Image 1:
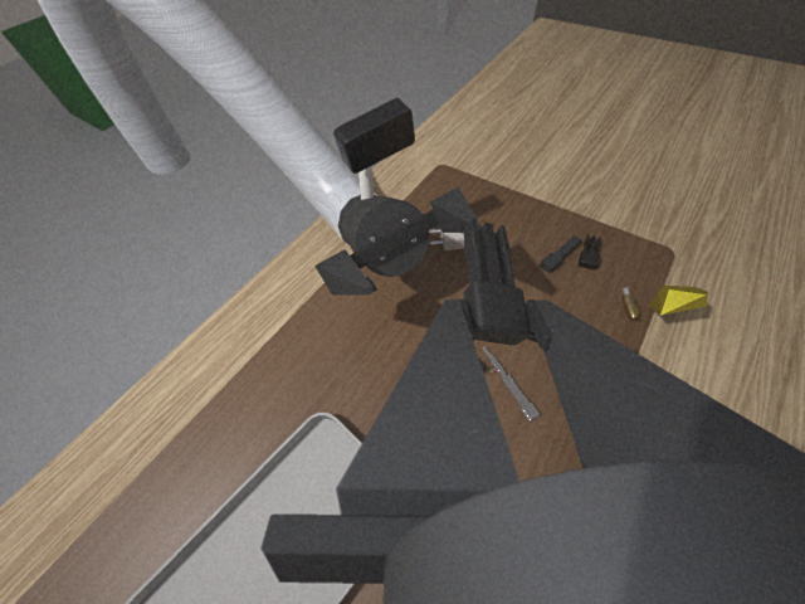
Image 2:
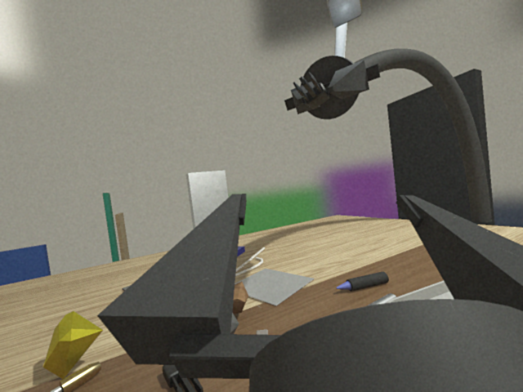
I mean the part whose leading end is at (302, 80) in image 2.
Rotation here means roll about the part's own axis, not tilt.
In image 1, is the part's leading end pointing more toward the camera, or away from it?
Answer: Away

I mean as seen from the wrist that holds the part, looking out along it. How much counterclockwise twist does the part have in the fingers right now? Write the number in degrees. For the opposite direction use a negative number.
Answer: -17.9
